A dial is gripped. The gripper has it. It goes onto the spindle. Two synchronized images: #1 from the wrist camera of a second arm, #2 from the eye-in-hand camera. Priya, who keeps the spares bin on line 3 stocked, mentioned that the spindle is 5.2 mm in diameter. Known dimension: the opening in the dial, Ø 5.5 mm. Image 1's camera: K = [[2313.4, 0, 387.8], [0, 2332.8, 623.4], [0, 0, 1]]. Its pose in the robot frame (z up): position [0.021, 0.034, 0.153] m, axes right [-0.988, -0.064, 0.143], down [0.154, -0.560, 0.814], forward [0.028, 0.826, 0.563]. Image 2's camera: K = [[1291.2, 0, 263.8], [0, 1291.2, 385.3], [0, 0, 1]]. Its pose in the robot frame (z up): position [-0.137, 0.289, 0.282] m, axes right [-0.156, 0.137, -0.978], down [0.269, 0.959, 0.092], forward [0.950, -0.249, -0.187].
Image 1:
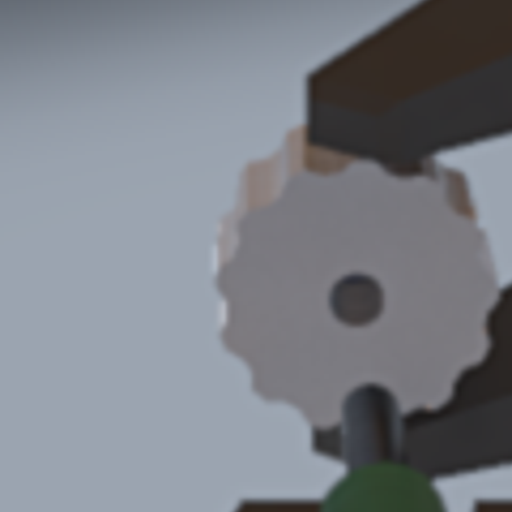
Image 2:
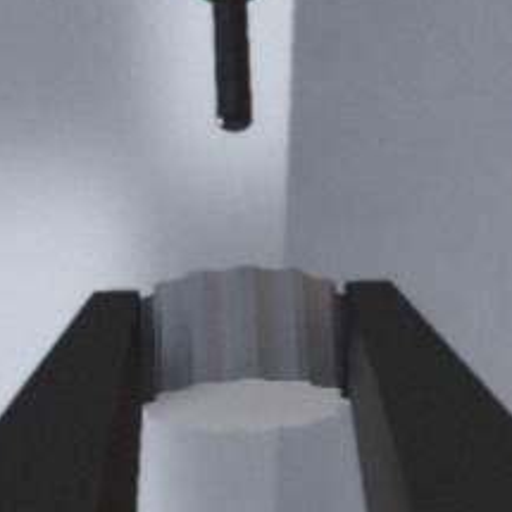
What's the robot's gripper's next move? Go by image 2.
It's lined up and straight, so guide it straight on.
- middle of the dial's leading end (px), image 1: (357, 300)
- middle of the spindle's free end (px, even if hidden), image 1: (370, 408)
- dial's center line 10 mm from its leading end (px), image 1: (353, 264)
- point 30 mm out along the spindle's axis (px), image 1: (356, 284)
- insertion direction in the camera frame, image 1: [0.05, 0.48, -0.88]
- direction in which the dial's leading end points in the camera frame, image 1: [0.05, 0.48, -0.88]
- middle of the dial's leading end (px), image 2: (241, 302)
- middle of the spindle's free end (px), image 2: (234, 126)
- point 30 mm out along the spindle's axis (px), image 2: (243, 331)
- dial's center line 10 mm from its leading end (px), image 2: (244, 373)
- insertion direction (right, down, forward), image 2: [-0.04, -0.96, 0.27]
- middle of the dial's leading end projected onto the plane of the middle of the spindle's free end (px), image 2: (234, 126)
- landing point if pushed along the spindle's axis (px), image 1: (368, 408)
